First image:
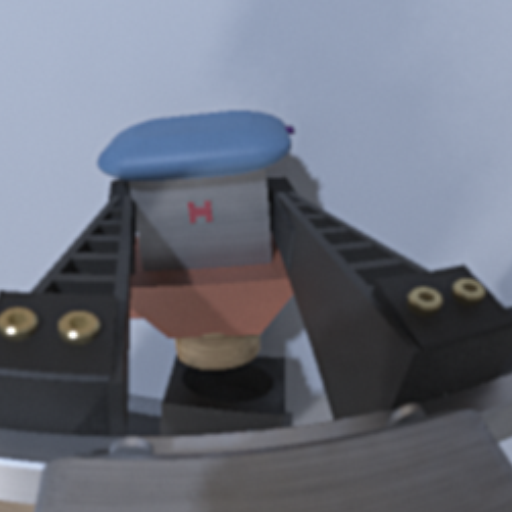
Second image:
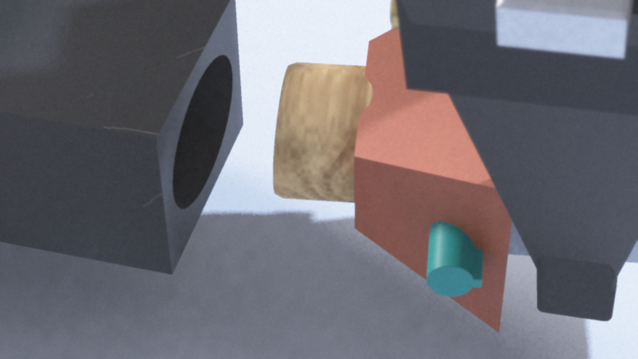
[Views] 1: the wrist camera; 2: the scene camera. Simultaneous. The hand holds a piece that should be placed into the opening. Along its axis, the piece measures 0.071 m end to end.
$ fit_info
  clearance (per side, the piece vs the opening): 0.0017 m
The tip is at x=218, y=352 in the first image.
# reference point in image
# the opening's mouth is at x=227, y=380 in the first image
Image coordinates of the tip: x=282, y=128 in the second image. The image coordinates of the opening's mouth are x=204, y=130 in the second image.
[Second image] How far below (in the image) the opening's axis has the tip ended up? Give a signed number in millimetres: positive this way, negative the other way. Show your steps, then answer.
Tip at x=282, y=128, opening at x=204, y=130
Gap along the axis ≈ 11.1 mm
Pushed straight in, it lands at x=212, y=116
Its miss has a component of 15.1 px toward the top of the picture
Scale that way ≈ 6.64 px/mm
Offset = 15.1 / 6.64 = 2.3 mm
Final answer: -2.3

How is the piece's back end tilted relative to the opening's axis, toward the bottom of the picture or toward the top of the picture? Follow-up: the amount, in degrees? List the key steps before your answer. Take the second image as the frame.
Tip at x=282, y=128
20 mm back along its center line: x=415, y=136
If it were straight, that would be at x=413, y=150
The difference has a component of 14.2 px toward the top of the picture
At about 6.75 px/mm, that's 14.2 / 6.75 = 2.1 mm
Its back end leans asin(2.1 / 20) = 6° that way, so its tip points toward the bottom of the picture
Final answer: 6° up

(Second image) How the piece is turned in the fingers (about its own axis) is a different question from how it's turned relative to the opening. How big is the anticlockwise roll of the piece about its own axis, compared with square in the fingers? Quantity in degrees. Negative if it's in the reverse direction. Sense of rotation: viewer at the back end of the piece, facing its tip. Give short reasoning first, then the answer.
Across its tip, its midline runs from x=280, y=91 to x=284, y=163
Square in the fingers, that would run from x=279, y=98 to x=285, y=156
So it's rolled about 11° clockwise
Final answer: -11

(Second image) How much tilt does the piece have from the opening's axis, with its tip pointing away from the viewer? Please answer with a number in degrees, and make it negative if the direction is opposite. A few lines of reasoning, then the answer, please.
If it were straight, the piece would be seen about 77° from end-on
It's seen about 83° from end-on
Its back end leans 83 - 77 = 6° away from the viewer, so its tip points toward the viewer
Final answer: -6

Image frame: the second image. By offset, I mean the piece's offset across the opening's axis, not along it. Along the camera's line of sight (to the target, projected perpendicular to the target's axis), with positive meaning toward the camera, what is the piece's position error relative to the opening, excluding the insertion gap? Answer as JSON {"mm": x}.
{"mm": -3.1}

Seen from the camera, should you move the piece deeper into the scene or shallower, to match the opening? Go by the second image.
Shallower

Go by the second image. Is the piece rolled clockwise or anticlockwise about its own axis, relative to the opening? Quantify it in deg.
3° anticlockwise
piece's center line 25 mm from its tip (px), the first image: x=211, y=283
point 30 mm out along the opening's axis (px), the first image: x=237, y=303
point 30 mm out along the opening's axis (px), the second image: x=400, y=163
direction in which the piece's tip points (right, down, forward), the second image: [-0.99, -0.06, 0.09]
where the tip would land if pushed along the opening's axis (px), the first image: x=215, y=378
